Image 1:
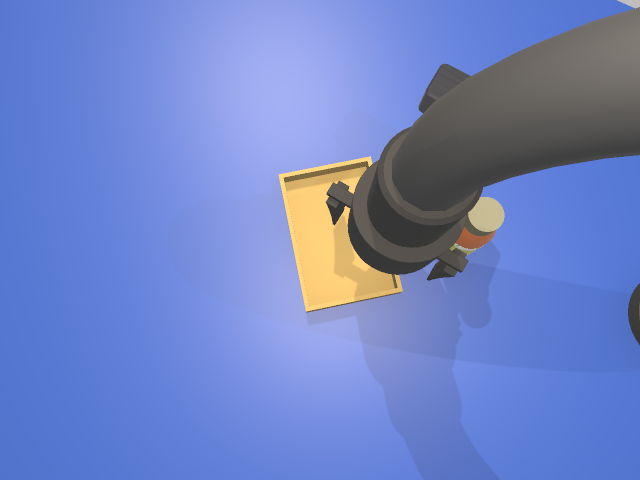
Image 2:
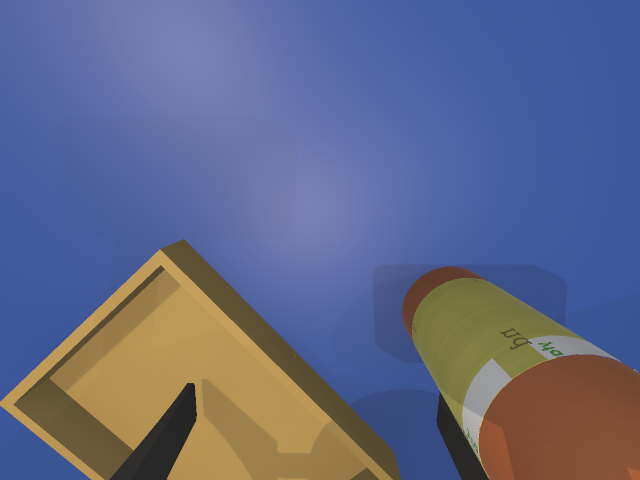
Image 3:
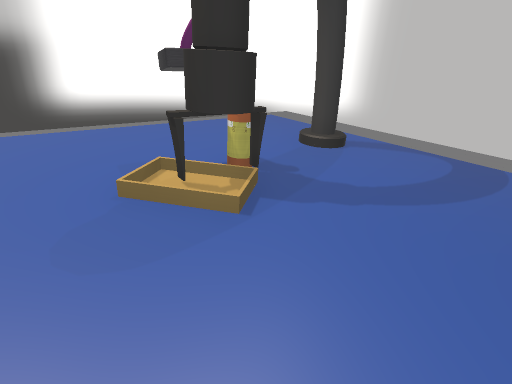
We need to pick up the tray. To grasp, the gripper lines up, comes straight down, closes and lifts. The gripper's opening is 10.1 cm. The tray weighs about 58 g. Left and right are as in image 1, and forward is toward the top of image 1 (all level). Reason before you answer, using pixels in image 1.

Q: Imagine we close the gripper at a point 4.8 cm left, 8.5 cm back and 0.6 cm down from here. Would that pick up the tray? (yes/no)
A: Open fingertips: (288, 307) and (381, 363)
Their height above the table: 0.3 cm
Way in: clear.
The fingers overlap it by 1.6 cm from their tips.
They only catch its edge, so the first finger pushes it aside.
Answer: no
